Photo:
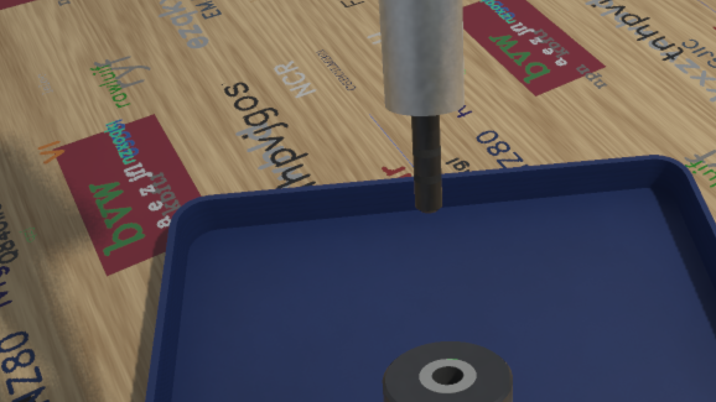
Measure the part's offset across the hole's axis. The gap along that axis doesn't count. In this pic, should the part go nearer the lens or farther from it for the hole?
Nearer
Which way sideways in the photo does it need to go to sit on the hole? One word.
right
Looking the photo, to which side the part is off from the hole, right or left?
Left
